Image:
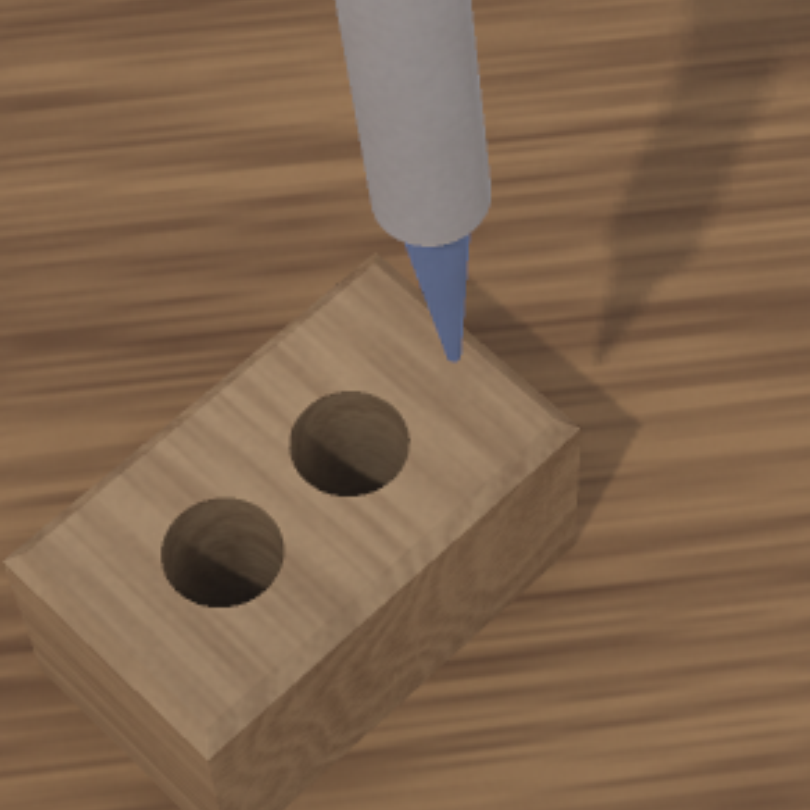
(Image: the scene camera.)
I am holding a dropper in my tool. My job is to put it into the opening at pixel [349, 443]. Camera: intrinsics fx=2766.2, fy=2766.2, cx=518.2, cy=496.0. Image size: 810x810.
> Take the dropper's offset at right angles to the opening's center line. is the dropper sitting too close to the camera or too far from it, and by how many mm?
too close to the camera, 4.1 mm

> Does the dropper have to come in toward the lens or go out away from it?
out

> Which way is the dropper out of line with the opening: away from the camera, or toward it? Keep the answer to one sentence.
It is out of line toward the camera.

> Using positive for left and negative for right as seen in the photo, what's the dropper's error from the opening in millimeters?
-8.0 mm

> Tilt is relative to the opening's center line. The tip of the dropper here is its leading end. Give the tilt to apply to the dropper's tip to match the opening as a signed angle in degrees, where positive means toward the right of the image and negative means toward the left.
-3°
